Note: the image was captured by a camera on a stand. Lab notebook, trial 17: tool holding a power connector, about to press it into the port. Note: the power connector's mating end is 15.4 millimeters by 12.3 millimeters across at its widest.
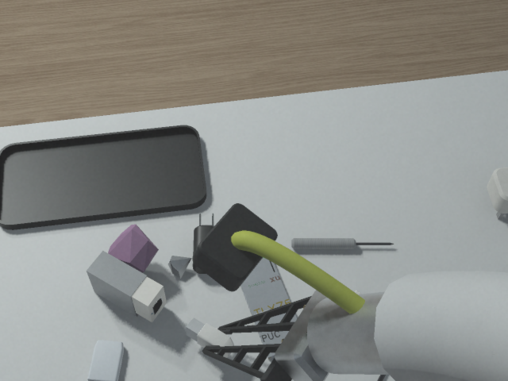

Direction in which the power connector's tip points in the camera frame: [-0.85, -0.45, 0.29]
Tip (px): (189, 325)
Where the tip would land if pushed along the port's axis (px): (157, 306)
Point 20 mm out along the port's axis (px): (175, 316)
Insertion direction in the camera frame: [-0.86, -0.43, 0.29]
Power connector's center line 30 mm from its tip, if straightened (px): (218, 342)
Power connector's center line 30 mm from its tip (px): (217, 342)
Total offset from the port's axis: 1.1 mm
